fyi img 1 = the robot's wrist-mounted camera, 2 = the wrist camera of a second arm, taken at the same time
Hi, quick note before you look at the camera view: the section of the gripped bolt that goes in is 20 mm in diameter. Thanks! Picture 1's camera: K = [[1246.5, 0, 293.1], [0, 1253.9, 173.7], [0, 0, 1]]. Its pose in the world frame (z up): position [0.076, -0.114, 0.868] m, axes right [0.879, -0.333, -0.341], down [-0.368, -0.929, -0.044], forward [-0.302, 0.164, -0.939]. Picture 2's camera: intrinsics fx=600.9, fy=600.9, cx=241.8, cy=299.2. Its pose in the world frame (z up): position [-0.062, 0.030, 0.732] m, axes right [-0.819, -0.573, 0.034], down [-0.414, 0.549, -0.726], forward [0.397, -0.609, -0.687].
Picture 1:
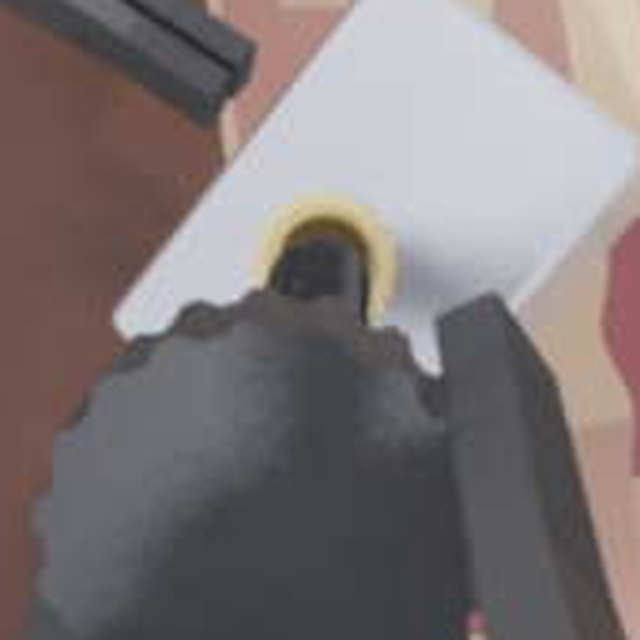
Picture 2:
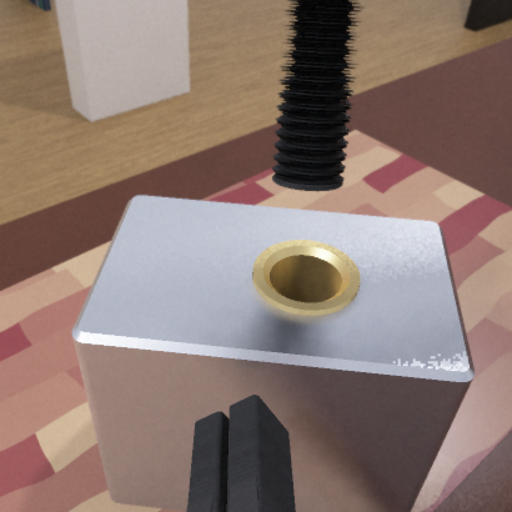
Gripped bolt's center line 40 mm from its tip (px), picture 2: (322, 21)
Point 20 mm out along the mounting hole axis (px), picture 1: (288, 268)
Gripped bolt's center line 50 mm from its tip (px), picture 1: (300, 368)
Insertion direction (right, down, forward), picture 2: [-0.03, 0.73, 0.69]
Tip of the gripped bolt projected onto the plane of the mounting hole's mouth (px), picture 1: (357, 281)
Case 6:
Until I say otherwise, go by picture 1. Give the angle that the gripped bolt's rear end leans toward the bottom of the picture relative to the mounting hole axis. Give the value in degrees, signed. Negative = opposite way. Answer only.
13.2
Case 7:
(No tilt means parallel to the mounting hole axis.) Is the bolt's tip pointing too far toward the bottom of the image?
No
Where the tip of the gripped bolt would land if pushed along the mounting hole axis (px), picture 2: (298, 254)
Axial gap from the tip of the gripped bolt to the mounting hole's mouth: 24.8 mm
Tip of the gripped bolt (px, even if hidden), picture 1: (318, 286)
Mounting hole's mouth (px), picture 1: (320, 265)
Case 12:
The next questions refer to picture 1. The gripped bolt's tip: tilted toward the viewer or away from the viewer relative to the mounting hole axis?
Away
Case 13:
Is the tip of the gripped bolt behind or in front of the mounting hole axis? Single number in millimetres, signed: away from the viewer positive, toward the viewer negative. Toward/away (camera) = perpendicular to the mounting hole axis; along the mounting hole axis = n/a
-7.6
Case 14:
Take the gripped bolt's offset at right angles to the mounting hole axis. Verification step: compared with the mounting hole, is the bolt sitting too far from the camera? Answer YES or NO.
NO
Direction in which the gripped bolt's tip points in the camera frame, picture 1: [0.07, -0.16, 0.98]
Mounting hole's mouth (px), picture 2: (306, 272)
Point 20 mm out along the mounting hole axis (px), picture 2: (314, 216)
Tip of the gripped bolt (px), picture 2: (307, 183)
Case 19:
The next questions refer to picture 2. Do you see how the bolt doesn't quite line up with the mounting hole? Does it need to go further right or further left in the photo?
It needs to go further right.
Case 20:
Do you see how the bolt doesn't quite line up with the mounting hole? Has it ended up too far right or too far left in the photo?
It's ended up too far left.
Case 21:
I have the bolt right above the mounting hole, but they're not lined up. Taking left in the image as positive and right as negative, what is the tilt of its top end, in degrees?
1.9°
